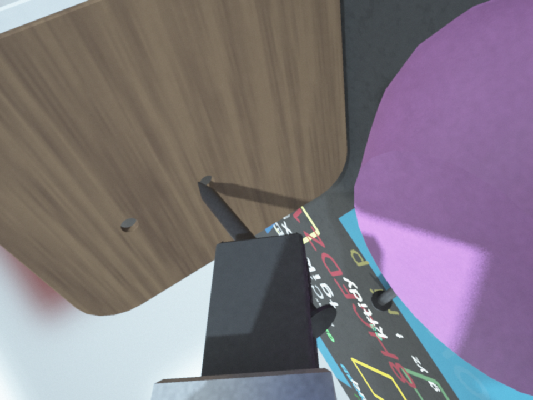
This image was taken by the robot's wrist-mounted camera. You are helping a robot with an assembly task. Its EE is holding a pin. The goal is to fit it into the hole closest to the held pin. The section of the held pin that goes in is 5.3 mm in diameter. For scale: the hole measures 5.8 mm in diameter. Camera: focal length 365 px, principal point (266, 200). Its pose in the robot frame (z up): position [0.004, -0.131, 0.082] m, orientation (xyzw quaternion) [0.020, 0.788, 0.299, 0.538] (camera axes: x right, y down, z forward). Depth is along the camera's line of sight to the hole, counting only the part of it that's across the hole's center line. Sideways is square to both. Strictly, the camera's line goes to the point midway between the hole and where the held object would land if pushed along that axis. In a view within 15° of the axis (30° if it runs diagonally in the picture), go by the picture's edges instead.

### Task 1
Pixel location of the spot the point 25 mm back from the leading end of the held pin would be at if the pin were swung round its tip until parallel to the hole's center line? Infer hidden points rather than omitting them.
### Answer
(231, 226)

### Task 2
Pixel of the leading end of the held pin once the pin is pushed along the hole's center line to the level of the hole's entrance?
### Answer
(198, 182)

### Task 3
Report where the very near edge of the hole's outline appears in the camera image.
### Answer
(203, 177)

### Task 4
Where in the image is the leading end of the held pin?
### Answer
(198, 182)

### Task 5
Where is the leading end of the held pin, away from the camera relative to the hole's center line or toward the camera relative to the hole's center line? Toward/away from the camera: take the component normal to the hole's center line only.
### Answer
Toward

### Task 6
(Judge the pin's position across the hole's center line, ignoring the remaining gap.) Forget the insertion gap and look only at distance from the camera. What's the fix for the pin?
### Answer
Move it away from the camera.

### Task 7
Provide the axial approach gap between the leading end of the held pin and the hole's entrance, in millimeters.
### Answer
0.2

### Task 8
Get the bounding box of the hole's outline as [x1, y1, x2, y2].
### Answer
[199, 175, 214, 189]

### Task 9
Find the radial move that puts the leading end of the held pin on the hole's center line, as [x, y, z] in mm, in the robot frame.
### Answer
[0.7, 1.9, -2.8]

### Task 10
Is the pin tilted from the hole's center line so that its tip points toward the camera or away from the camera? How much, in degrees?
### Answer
1 degree toward

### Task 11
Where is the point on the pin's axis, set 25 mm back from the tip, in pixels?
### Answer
(233, 225)

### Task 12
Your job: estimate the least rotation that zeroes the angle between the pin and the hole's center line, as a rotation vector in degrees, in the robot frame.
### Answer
[1, 2, 1]

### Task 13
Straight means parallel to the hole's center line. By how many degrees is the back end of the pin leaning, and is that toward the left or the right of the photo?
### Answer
2°, toward the right.

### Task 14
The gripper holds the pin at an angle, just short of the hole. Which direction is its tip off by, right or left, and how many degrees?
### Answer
Left, 2 degrees

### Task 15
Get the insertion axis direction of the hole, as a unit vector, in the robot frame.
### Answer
[0.94, -0.33, 0.00]

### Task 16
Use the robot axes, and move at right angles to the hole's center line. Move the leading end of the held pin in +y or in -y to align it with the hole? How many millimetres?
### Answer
1.9 mm +y

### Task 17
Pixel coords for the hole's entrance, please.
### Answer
(207, 182)
